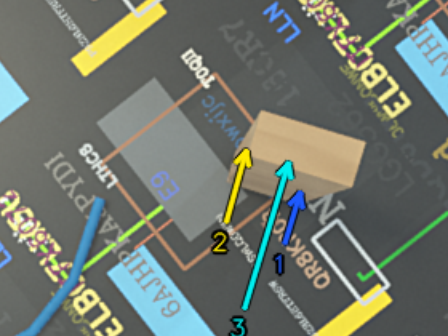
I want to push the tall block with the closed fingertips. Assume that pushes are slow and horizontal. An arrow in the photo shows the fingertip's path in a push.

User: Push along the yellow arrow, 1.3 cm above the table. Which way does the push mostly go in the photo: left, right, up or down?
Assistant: up

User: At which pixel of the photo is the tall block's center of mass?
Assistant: (282, 166)

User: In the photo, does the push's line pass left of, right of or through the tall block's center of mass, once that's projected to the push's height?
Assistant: Left of it

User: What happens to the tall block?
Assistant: It slides, and turns clockwise by about 40° (seen from above).
